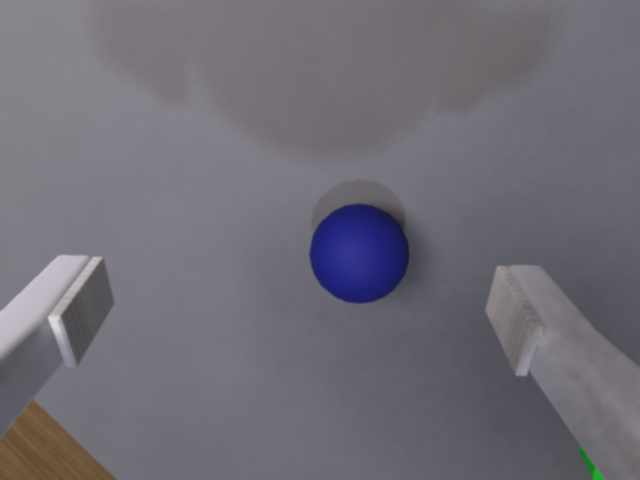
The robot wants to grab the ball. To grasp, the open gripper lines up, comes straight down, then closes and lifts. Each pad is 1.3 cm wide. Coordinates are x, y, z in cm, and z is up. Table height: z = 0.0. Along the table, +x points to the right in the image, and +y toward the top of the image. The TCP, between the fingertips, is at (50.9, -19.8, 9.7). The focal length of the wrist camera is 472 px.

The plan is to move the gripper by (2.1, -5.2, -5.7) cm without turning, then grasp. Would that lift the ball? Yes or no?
No

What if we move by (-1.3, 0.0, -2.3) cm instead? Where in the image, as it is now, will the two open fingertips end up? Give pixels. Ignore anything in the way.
(92, 230) and (414, 237)

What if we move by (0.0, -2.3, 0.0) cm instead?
(131, 355) and (473, 361)

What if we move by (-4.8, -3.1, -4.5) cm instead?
(41, 277) and (295, 283)

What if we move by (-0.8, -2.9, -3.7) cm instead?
(150, 284) and (415, 290)

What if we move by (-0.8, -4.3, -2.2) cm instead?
(141, 350) and (418, 355)
